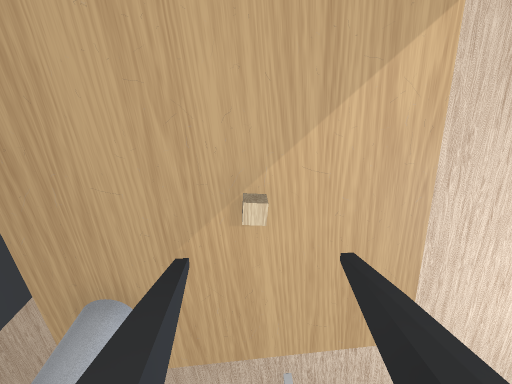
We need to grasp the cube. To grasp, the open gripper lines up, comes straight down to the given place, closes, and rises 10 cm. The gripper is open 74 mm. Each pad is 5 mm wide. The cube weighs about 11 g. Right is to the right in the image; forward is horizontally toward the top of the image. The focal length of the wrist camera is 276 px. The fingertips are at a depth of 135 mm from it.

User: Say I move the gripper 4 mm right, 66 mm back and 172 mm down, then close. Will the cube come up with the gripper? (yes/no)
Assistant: yes
